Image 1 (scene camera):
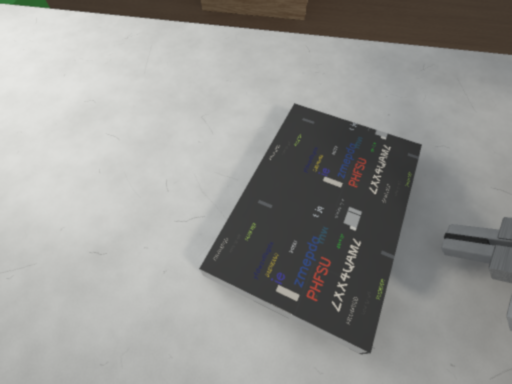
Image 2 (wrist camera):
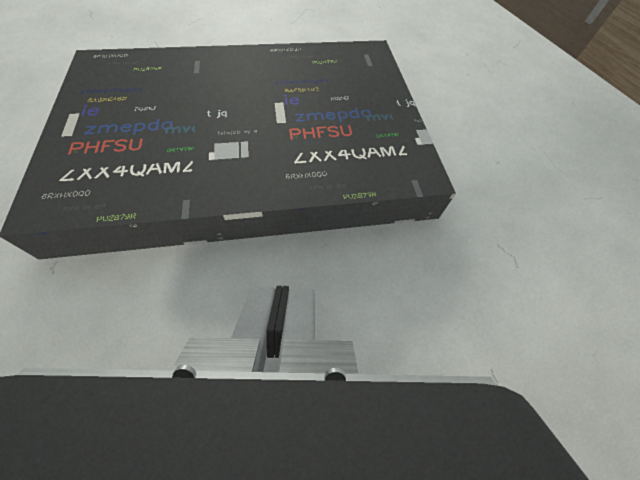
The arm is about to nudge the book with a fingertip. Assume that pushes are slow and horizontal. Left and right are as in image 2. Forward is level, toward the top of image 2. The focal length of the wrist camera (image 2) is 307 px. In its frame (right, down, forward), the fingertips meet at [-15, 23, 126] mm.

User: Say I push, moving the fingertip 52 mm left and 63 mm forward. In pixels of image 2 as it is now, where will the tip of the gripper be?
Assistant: [186, 174]

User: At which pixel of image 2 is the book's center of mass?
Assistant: [245, 128]

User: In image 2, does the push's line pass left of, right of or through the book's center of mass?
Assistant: Left of it

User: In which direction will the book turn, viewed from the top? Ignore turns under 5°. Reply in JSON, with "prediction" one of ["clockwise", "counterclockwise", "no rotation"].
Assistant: {"prediction": "clockwise"}

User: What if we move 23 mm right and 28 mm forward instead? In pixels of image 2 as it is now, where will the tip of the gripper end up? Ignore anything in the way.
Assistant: [337, 238]
